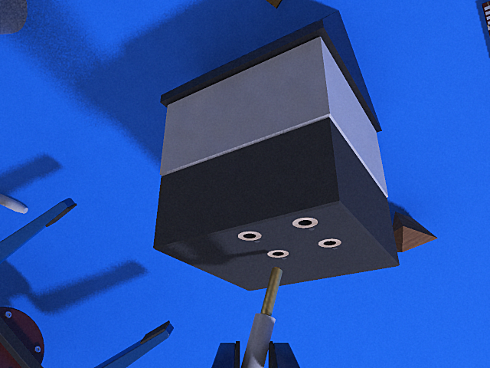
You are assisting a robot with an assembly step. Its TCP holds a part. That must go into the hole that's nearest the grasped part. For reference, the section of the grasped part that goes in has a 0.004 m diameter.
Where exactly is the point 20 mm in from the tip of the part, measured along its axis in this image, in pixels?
(263, 322)

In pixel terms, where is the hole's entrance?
(278, 253)

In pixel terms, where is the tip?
(277, 268)

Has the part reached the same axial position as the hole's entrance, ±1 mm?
No

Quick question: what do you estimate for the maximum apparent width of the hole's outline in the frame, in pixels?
12 px

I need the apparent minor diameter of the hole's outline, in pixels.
4 px

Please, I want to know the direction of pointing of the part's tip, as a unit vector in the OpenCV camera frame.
[0.28, -0.84, 0.47]

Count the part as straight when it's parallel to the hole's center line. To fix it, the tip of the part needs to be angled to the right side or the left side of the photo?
It needs to be angled to the left side.

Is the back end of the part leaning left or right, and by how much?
Left, 16°

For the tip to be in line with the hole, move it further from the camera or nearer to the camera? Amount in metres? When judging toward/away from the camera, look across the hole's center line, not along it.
Further, 0.0055 m

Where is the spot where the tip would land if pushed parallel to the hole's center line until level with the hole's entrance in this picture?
(276, 248)
